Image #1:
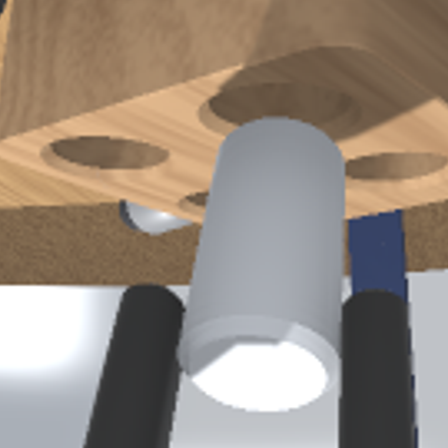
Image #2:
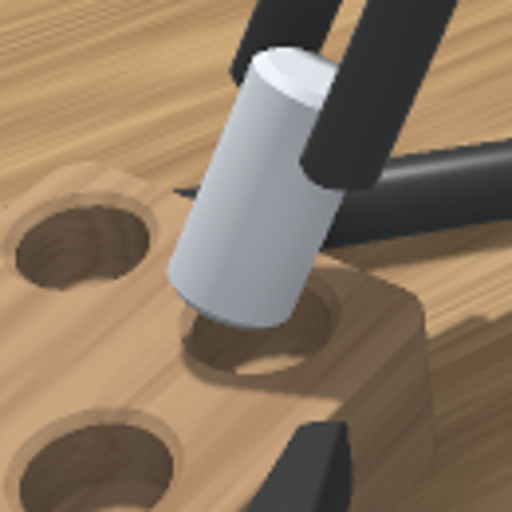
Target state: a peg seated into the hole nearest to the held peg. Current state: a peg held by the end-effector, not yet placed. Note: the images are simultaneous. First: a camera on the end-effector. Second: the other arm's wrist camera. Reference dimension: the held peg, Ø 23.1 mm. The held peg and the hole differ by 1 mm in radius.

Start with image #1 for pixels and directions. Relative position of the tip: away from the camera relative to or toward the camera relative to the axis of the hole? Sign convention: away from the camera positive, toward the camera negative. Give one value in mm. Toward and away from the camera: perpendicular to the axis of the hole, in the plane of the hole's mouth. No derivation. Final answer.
5.3
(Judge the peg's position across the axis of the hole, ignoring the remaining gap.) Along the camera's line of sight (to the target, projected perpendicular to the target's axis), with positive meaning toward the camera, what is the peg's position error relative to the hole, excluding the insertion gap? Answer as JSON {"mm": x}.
{"mm": -5.3}
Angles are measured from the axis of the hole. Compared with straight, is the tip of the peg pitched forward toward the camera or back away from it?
The tip is pitched back away from the camera.
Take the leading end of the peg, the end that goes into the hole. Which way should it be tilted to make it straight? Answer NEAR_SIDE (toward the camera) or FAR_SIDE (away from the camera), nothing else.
NEAR_SIDE
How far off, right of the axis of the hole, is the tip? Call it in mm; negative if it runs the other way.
0.1
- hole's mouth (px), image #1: (280, 116)
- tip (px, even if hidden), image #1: (281, 161)
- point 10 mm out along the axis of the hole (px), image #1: (280, 170)
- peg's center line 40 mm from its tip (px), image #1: (261, 342)
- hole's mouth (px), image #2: (260, 317)
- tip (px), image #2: (226, 299)
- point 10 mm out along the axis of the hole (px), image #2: (253, 276)
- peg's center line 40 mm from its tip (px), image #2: (308, 104)
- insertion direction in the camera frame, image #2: [-0.01, 0.76, 0.65]
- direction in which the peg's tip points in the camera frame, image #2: [-0.43, 0.84, 0.32]
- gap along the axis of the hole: 6.7 mm
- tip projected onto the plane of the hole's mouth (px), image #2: (231, 326)
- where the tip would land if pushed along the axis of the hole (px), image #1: (280, 126)
